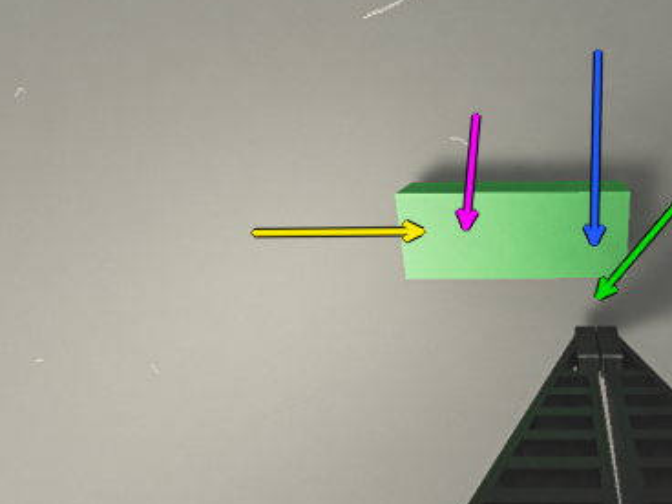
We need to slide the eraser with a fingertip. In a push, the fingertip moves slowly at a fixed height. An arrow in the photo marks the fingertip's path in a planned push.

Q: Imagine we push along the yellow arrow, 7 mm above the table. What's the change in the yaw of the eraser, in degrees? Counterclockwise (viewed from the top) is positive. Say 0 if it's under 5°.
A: 0

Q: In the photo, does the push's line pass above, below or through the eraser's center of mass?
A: Through it

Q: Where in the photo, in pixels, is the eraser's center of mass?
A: [516, 228]

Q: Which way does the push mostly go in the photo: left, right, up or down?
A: right
